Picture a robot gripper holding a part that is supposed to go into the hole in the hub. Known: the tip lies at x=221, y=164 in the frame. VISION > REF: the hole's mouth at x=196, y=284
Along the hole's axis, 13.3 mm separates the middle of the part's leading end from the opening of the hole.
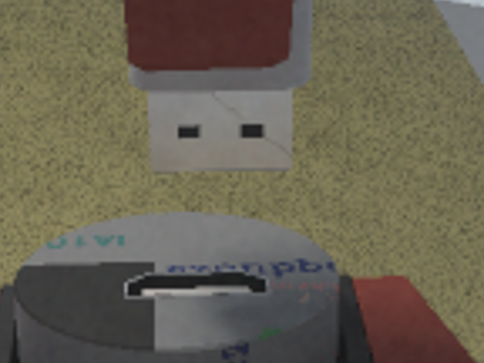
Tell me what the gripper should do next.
Turn the part 3.2° anticlockwise, as seen from its back end. Shift the part 2.8 mm to the left. Then slide it straight in.
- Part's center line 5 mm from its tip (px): x=220, y=117
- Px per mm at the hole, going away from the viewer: 4.0
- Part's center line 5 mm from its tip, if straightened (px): x=220, y=117
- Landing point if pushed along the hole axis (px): x=222, y=284
